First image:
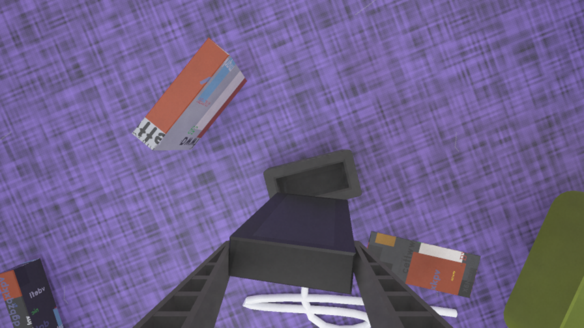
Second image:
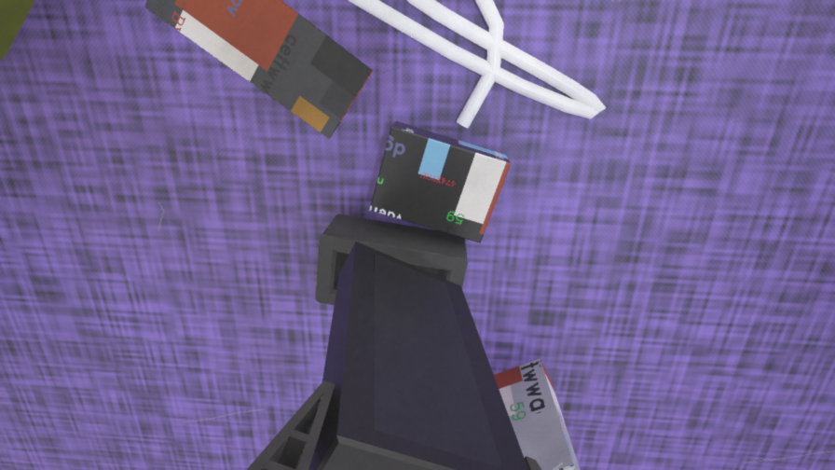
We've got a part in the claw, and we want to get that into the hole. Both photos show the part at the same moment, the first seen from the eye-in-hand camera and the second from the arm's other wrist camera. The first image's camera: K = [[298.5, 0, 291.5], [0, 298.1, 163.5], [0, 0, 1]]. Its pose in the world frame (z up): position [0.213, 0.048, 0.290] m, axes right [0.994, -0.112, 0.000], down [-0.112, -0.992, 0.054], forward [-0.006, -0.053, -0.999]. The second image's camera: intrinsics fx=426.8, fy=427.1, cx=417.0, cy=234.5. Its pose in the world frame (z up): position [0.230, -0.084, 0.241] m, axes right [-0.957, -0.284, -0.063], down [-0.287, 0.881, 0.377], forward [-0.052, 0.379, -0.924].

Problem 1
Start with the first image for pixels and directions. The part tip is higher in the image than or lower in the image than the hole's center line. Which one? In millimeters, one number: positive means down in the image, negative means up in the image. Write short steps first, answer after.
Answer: Tip at (310, 207), hole at (312, 183)
Gap along the axis ≈ 20.5 mm
Pushed straight in, it lands at (309, 202)
Its miss has a component of 18.7 px down in the image
Scale that way ≈ 1.27 px/mm
Offset = 18.7 / 1.27 = 14.7 mm
Answer: 14.7
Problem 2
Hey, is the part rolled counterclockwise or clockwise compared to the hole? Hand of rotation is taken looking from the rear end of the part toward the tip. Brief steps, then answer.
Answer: Across its tip, its midline runs from (277, 203) to (345, 211)
Matched to the hole, that would run from (278, 214) to (344, 200)
So it's rolled about 19° clockwise
Answer: clockwise
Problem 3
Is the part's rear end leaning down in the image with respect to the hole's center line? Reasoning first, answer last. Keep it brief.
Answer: Tip at (310, 207)
50 mm back along its center line: (302, 228)
If it were straight, that would be at (316, 225)
The difference has a component of 3.6 px down in the image
At about 1.79 px/mm, that's 3.6 / 1.79 = 2.0 mm
Its rear end leans asin(2.0 / 50) = 2° that way, so its tip points up in the image
Answer: yes
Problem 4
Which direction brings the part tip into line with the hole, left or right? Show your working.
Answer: Tip at (310, 207), hole at (312, 183)
Gap along the axis ≈ 20.5 mm
Pushed straight in, it lands at (309, 202)
Its miss has a component of 3.3 px left
Scale that way ≈ 1.28 px/mm
Offset = 3.3 / 1.28 = 2.6 mm
Answer: right
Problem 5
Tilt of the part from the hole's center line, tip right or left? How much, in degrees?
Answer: right, 9°
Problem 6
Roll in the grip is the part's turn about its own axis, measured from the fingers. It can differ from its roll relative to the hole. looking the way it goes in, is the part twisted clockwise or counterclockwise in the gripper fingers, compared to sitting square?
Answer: clockwise
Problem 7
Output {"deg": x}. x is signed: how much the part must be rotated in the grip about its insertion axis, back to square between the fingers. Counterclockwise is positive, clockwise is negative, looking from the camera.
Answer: {"deg": 4}
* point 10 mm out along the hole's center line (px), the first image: (313, 184)
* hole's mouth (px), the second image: (389, 281)
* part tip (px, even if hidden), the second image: (401, 279)
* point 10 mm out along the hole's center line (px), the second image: (386, 291)
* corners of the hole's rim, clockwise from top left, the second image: (335, 252), (448, 271), (440, 309), (332, 290)
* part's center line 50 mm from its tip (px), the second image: (410, 354)
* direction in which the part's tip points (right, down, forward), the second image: [-0.09, -0.40, 0.91]
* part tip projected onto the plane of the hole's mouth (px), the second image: (405, 258)
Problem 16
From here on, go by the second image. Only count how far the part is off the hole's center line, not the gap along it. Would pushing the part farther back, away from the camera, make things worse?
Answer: No
